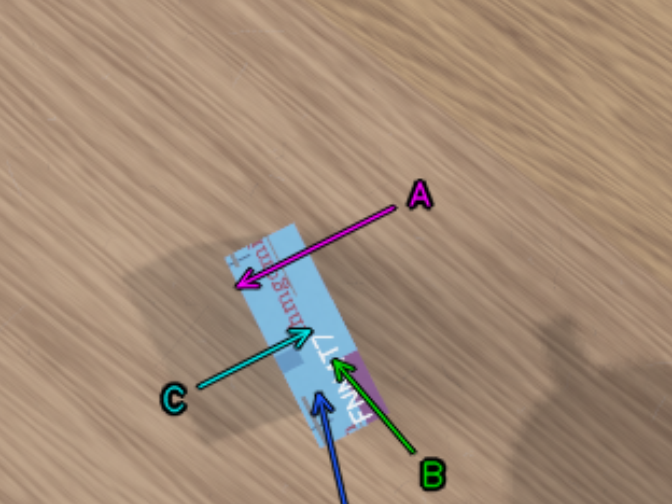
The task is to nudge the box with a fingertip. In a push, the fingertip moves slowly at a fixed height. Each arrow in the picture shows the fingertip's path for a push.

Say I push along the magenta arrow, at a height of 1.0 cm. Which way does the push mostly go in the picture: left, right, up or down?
left

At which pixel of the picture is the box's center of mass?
[302, 326]

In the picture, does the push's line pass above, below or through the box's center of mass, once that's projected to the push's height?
Above it

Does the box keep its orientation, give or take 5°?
No.
